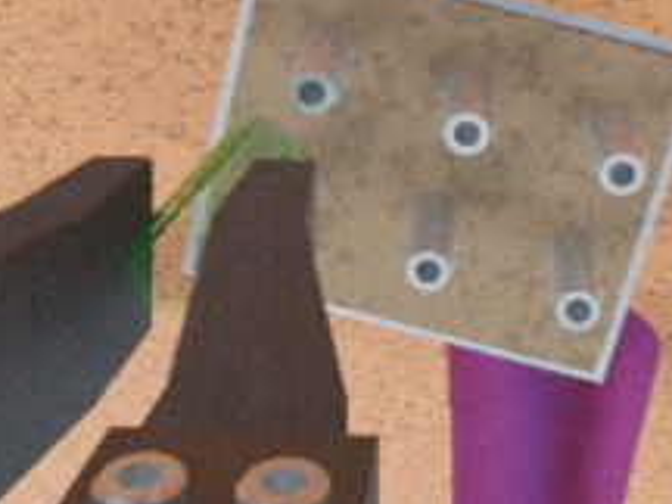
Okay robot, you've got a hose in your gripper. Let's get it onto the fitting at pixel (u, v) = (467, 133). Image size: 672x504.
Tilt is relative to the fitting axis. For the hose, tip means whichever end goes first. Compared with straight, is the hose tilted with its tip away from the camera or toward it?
It's tilted with its tip away from the camera.
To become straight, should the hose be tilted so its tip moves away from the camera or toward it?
It should be tilted so its tip moves toward the camera.
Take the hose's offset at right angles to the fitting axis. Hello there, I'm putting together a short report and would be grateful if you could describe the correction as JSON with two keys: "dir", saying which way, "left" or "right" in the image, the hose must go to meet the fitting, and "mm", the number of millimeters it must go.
{"dir": "right", "mm": 32.6}
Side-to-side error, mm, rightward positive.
-32.6 mm
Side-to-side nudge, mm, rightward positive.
32.6 mm
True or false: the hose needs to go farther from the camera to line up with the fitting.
False
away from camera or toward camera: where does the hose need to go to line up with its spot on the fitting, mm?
toward camera, 10.7 mm
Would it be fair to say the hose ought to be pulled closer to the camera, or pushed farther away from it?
pulled
